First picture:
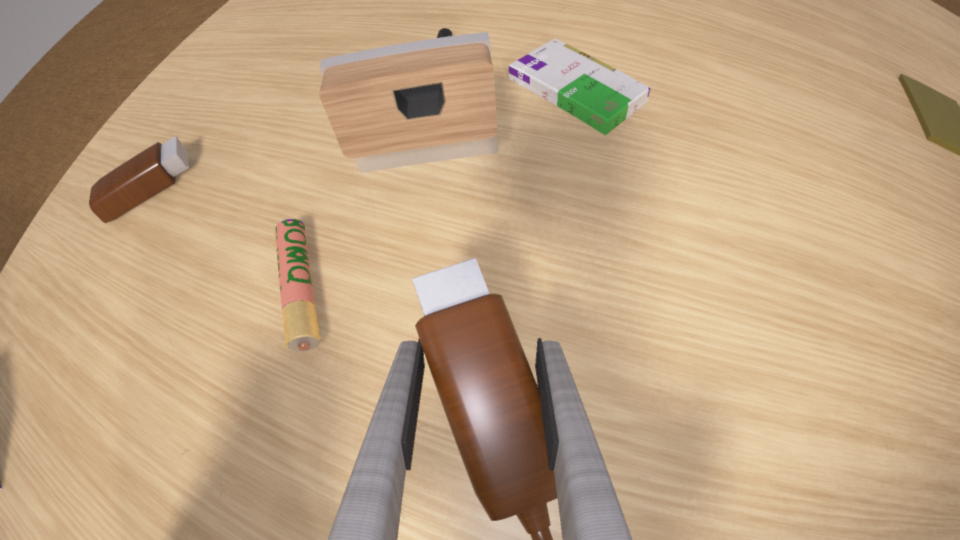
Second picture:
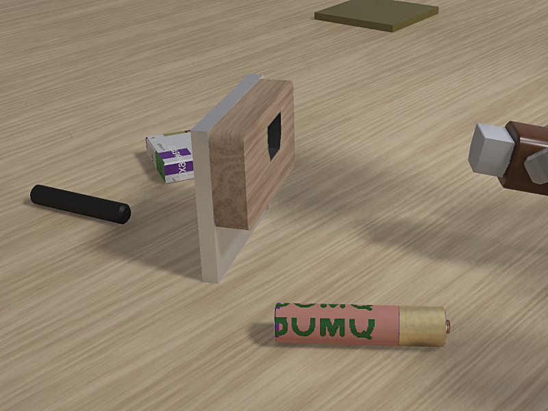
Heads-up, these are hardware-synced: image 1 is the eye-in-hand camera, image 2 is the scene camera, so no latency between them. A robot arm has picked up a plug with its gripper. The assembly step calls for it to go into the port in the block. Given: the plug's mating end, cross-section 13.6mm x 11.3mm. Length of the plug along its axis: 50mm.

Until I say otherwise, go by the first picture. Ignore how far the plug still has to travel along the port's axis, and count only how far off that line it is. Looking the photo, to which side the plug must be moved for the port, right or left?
Left
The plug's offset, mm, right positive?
3.6 mm
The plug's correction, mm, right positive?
-3.6 mm
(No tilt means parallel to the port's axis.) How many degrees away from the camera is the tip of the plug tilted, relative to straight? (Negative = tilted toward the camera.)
-10°
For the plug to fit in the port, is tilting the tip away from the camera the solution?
Yes
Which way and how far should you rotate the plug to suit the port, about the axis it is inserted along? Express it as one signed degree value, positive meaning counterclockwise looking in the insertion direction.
+5°
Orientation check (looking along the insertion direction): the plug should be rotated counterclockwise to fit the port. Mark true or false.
True
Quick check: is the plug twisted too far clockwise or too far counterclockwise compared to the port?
clockwise
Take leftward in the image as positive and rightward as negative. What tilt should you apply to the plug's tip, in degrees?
-15°
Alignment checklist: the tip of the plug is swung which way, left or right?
left
